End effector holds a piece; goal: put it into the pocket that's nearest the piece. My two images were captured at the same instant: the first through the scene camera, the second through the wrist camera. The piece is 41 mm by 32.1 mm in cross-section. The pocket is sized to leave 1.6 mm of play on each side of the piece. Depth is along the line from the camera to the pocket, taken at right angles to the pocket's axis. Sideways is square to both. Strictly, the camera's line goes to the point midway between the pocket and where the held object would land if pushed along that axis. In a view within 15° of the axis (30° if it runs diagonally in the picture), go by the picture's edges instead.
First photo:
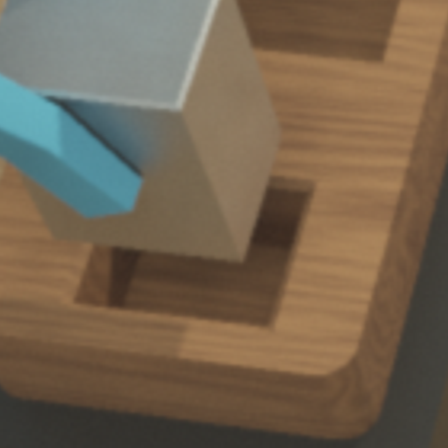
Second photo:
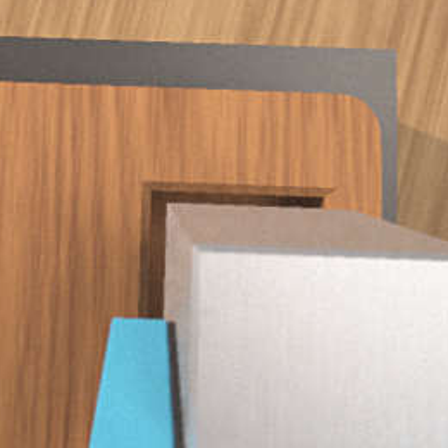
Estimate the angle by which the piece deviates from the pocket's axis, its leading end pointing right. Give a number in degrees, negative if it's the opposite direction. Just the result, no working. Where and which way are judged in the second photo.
0
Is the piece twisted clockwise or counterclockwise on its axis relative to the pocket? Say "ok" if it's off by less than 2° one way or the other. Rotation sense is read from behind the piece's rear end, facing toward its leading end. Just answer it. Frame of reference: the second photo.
ok
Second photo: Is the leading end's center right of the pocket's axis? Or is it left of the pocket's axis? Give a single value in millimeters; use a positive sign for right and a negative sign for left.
0
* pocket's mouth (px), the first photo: [190, 242]
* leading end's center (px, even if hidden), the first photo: [170, 188]
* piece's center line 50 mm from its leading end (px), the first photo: [106, 44]
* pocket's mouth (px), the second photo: [237, 307]
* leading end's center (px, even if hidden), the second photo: [257, 327]
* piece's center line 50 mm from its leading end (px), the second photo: [329, 432]
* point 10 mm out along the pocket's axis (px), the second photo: [244, 318]
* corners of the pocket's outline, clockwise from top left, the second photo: [151, 191], [327, 197], [326, 428], [144, 420]
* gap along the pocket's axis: 22 mm
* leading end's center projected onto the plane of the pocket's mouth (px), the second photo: [239, 301]
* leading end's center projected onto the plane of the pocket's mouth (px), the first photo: [194, 244]
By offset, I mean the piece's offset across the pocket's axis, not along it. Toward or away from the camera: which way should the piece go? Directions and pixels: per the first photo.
Away from the camera
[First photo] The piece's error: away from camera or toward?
Toward the camera.
